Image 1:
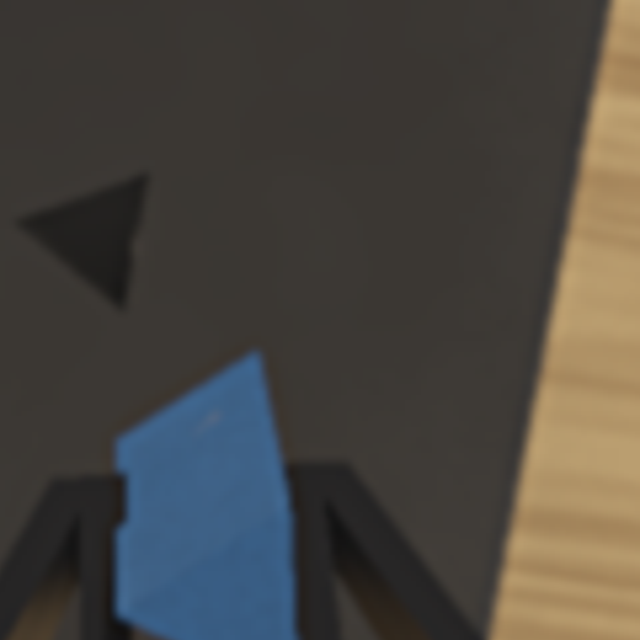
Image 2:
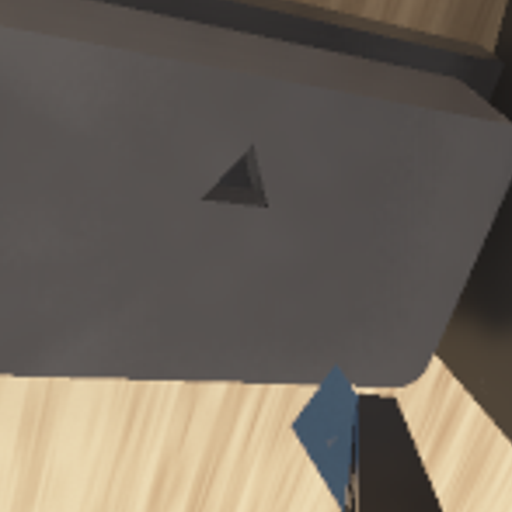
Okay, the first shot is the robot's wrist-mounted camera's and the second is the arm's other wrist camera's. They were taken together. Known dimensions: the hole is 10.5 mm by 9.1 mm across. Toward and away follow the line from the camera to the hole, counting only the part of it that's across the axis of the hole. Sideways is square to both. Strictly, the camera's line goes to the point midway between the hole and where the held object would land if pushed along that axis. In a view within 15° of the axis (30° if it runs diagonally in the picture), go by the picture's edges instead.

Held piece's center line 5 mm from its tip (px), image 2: (347, 427)
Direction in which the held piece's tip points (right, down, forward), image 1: [-0.06, -0.10, 0.99]
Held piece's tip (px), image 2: (330, 401)
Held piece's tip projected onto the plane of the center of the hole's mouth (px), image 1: (194, 288)
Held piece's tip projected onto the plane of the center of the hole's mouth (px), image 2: (209, 231)
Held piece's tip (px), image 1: (212, 435)
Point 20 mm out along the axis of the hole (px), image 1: (91, 293)
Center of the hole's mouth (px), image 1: (95, 235)
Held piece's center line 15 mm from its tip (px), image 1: (223, 521)

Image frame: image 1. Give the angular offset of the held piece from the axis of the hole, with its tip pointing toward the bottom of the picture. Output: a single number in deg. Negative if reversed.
-2

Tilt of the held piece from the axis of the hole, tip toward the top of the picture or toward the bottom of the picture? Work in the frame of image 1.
Up

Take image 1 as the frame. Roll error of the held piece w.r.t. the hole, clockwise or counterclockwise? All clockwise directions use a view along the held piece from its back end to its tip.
Counterclockwise
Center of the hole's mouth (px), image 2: (240, 184)
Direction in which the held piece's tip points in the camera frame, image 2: [-0.40, -0.62, 0.67]

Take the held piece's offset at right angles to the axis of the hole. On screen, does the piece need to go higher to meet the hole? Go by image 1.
Yes

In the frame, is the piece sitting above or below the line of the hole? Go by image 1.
Below
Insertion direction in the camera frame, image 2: [-0.43, -0.62, 0.66]
